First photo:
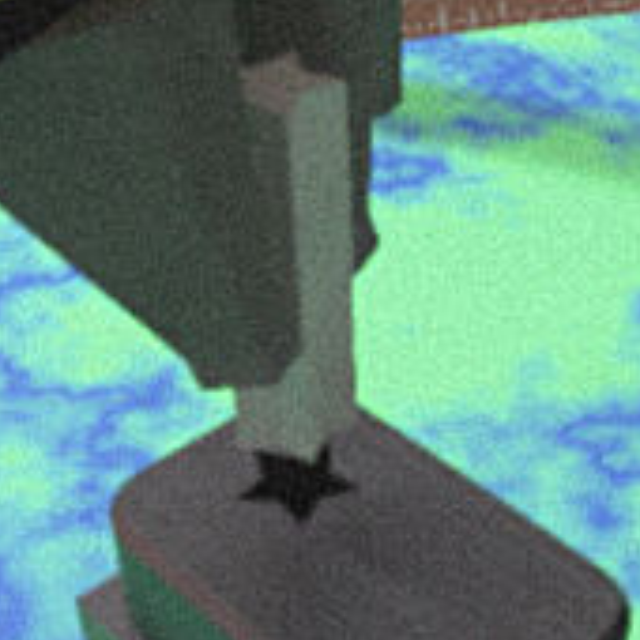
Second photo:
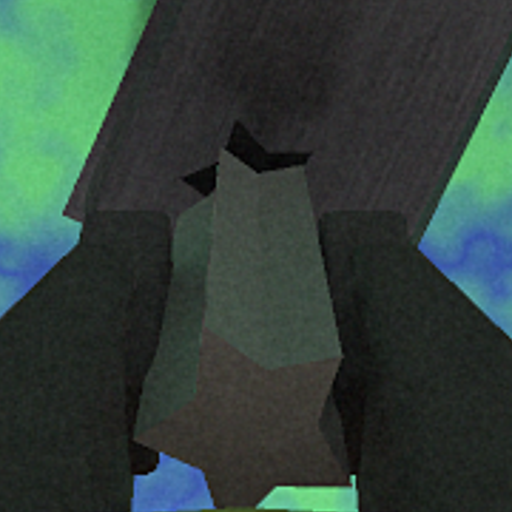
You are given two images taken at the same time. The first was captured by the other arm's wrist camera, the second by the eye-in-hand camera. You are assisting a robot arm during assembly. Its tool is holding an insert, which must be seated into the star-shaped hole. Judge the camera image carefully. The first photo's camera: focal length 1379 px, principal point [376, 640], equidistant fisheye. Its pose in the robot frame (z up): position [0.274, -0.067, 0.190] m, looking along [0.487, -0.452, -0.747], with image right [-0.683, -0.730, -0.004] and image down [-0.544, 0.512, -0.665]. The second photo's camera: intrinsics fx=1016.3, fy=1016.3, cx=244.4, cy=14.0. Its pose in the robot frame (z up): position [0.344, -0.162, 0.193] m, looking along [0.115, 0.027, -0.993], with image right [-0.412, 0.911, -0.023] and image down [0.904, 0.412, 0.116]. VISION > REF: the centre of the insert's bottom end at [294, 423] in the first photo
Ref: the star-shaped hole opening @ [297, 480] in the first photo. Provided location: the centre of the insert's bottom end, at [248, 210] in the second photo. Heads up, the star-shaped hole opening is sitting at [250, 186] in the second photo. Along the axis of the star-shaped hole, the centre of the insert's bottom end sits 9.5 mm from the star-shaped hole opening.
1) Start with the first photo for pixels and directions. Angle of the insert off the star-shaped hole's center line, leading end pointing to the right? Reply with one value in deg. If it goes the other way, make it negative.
1

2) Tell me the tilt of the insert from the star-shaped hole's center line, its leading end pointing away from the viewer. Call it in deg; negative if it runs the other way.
1

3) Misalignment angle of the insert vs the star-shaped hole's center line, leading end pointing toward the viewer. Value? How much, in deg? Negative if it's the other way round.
-1

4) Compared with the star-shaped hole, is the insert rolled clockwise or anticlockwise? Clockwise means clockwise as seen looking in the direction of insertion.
anticlockwise
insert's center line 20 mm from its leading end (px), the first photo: [283, 289]
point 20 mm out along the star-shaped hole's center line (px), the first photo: [290, 354]
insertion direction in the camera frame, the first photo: [0.00, 0.66, 0.75]
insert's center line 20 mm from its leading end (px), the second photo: [249, 279]
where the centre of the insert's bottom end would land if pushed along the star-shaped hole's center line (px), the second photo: [250, 186]
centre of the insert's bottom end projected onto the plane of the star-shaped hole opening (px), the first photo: [297, 480]

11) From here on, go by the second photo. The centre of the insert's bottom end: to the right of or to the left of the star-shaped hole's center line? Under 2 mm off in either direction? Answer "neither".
neither

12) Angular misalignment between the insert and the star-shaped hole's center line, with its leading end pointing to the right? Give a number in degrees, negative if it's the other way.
-1
